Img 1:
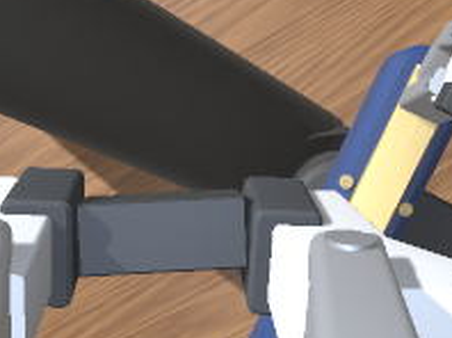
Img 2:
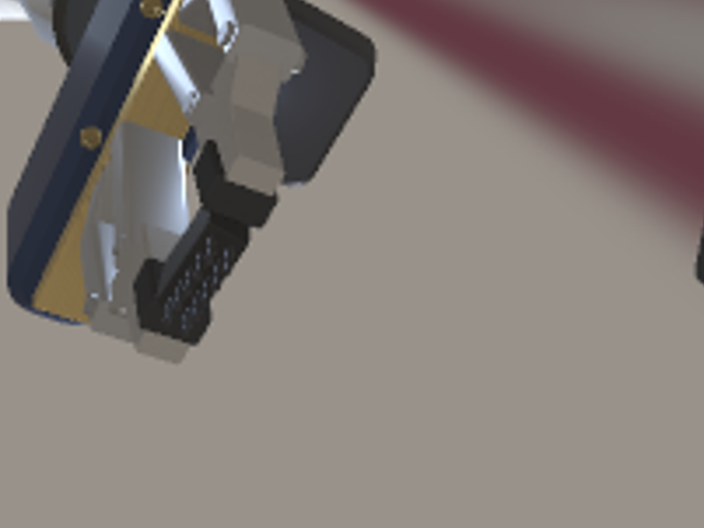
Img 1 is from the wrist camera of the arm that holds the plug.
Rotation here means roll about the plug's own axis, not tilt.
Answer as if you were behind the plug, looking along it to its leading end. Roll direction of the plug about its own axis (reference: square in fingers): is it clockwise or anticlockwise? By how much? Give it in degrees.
Anticlockwise, 5.2°
